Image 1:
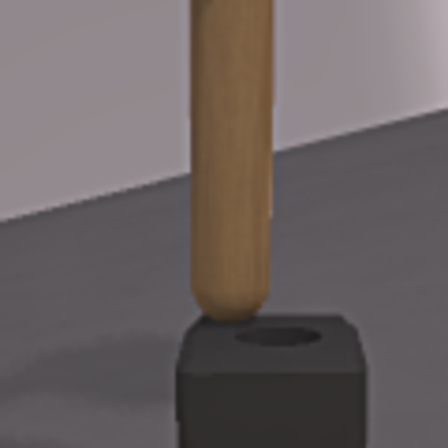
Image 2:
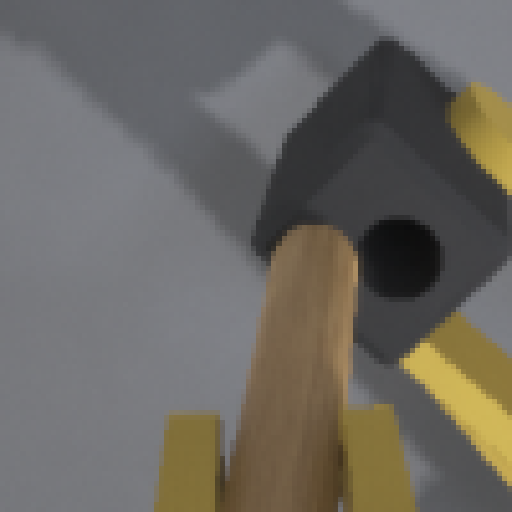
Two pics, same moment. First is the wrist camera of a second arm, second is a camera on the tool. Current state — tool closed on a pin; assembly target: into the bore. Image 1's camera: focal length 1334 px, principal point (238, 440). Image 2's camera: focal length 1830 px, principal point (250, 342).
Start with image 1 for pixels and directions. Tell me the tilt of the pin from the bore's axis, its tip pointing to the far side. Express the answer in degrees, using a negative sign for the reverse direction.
+1
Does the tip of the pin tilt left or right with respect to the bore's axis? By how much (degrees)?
Left, 1°
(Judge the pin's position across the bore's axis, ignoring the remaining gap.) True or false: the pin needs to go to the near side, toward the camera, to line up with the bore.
True
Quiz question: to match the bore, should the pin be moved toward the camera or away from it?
Toward it
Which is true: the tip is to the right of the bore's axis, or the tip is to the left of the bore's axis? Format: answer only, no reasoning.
Left
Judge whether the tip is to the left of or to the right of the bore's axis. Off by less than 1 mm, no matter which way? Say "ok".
Left
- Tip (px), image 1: (229, 321)
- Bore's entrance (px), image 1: (278, 336)
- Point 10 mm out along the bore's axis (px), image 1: (278, 237)
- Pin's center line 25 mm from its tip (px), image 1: (231, 77)
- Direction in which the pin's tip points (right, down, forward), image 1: [-0.01, 0.95, 0.32]
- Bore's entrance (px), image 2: (399, 259)
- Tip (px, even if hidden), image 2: (317, 252)
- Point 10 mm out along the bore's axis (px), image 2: (394, 295)
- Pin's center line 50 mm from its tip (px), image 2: (283, 480)
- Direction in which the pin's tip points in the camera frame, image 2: [0.08, -0.39, 0.92]
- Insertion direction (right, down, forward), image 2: [0.11, -0.39, 0.92]
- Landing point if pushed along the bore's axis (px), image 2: (317, 252)
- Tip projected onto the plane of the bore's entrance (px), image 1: (229, 323)
